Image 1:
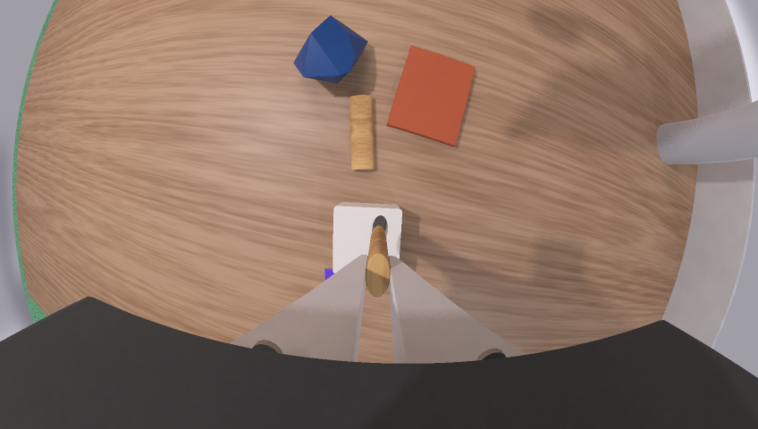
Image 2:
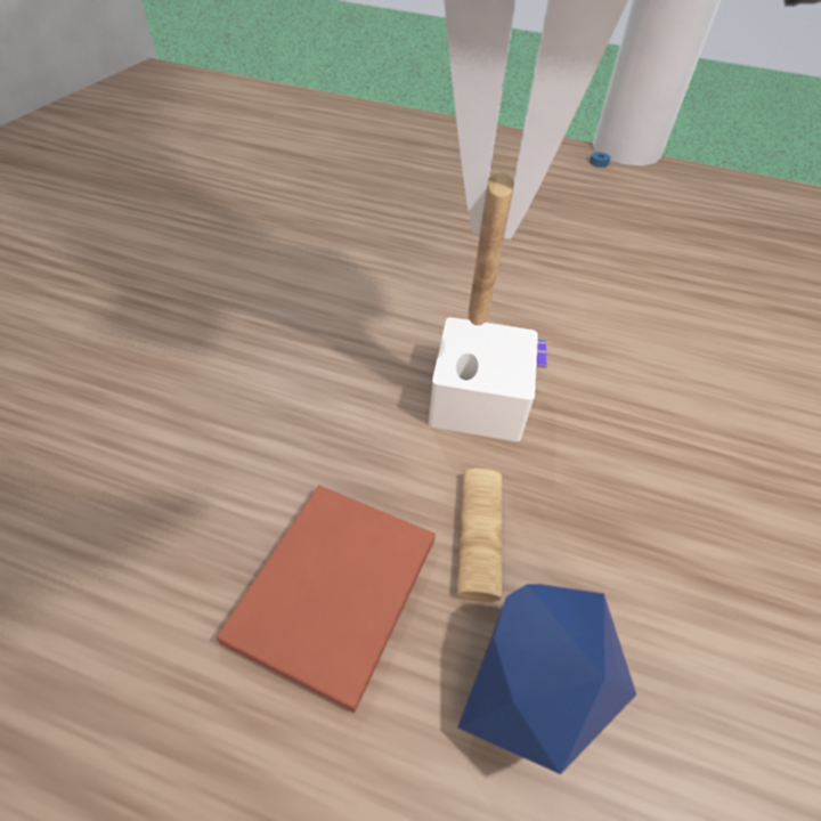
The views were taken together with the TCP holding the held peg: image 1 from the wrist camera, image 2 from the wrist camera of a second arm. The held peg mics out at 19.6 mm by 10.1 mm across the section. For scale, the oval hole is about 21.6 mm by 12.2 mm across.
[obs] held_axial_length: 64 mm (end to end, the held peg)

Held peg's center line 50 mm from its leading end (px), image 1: (378, 265)
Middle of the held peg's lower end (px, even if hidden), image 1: (378, 240)
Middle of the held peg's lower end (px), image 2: (478, 313)
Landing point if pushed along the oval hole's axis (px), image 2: (469, 365)
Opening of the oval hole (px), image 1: (380, 229)
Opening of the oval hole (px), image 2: (467, 366)
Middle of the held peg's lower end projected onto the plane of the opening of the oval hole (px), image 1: (378, 230)
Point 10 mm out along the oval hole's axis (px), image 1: (380, 232)
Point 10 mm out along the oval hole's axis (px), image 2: (469, 352)
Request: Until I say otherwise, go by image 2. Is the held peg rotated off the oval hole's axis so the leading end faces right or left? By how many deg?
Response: 0°
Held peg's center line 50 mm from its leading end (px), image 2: (494, 217)
